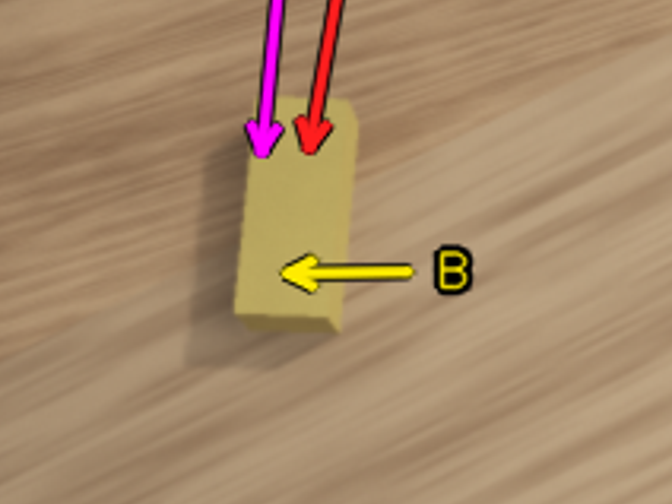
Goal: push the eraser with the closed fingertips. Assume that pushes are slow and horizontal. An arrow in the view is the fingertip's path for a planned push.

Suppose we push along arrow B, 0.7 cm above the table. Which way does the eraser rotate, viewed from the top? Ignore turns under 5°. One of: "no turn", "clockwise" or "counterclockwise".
clockwise
